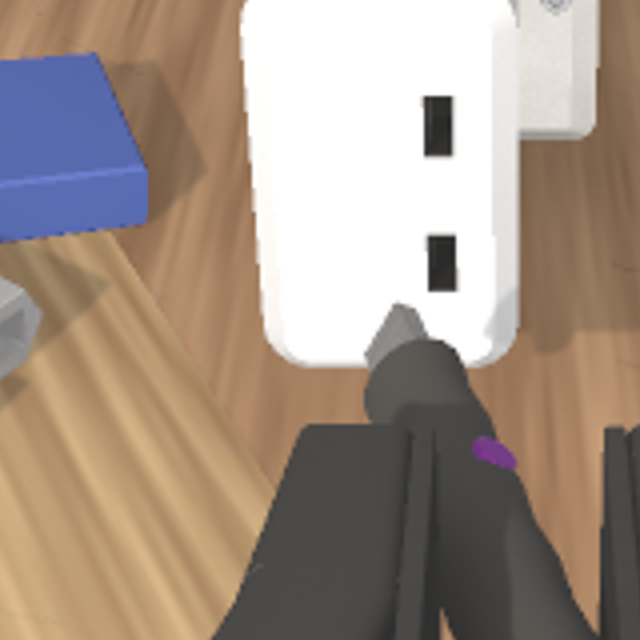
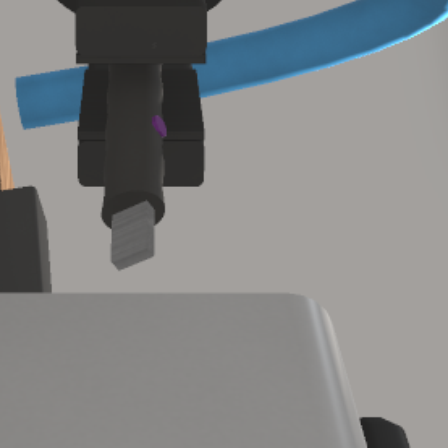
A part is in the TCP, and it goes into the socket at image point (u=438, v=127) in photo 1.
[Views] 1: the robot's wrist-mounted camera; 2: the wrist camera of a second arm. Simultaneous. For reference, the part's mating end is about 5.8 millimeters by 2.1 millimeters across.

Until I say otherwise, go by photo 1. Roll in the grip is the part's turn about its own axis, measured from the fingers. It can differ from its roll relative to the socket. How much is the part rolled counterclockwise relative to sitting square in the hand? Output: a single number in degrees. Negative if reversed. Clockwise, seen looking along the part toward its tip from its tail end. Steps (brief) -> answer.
Across its tip, its midline runs from (373, 357) to (405, 303)
Square in the fingers, that would run from (390, 358) to (388, 301)
So it's rolled about 31° clockwise
So: -31

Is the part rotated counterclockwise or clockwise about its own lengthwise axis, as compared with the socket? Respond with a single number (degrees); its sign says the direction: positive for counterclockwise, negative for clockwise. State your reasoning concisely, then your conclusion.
Across its tip, its midline runs from (373, 357) to (405, 303)
Matched to the socket, that would run from (390, 358) to (388, 301)
So it's rolled about 31° clockwise
So: -31

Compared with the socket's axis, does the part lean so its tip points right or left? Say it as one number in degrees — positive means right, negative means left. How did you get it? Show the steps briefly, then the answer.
Tip at (389, 330)
30 mm back along its center line: (483, 546)
If it were straight, that would be at (360, 561)
The difference has a component of 121.1 px right
At about 13.9 px/mm, that's 121.1 / 13.9 = 8.7 mm
Its tail end leans asin(8.7 / 30) = 17° that way, so its tip points left
So: -17

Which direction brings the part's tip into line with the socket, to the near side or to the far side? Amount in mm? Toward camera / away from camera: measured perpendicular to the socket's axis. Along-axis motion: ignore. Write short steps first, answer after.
Photo 1: tip at (389, 330), socket at (438, 127)
Photo 2: tip at (132, 259), socket at (201, 338)
Let g be the gap along the axis, d the offset away from photo 1's camera, and s the offset to the right in photo 1
s ≈ -2.5 mm
In photo 1 it looks 18.1 mm out along the axis: 0.45 g + 0.89 d + 0.01 s = 18.1
In photo 2 it looks 11.1 mm out along the axis: 0.57 g - 0.02 d + 0.82 s = 11.1
Solving: g = 23.4 mm, d = 8.5 mm
So: 8.5 mm to the near side

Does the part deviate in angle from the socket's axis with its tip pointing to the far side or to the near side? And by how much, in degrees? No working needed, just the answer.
3° to the far side

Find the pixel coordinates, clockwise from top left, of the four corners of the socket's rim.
(426, 99), (450, 99), (451, 155), (427, 155)

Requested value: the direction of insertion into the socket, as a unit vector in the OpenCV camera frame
[0.00, -0.44, 0.90]

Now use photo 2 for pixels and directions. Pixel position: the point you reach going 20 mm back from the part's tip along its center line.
(133, 159)

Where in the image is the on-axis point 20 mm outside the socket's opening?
(193, 249)

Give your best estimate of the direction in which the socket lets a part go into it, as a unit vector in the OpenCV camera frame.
[0.00, 0.32, -0.95]

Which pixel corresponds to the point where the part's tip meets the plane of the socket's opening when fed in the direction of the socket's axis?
(131, 364)

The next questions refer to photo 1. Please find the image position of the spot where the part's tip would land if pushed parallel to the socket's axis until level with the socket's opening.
(405, 201)
